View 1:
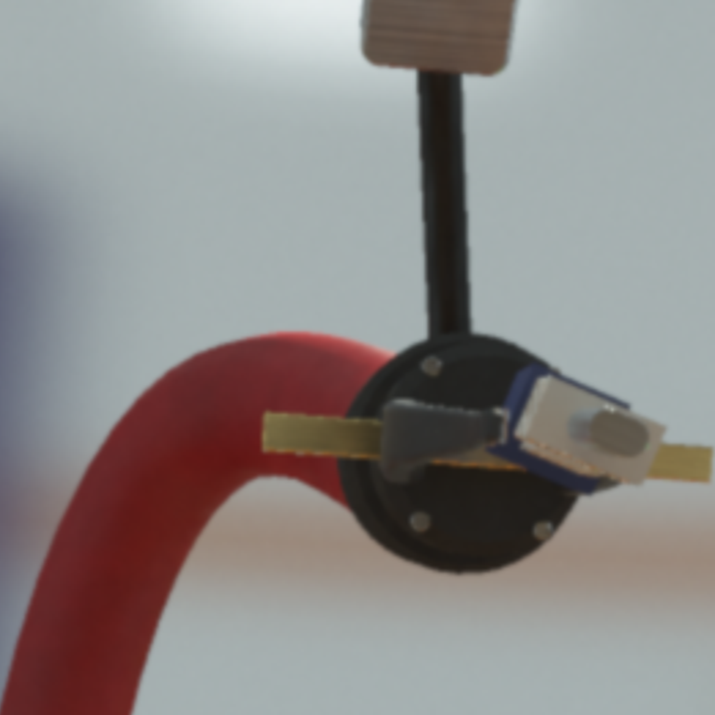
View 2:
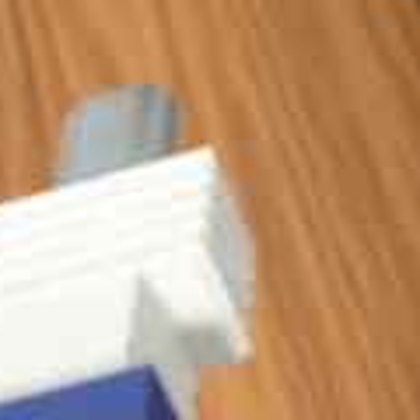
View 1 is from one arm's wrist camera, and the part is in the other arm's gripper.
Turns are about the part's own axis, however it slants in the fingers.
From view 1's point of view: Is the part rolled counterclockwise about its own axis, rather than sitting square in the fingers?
no
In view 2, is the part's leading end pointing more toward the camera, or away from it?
away
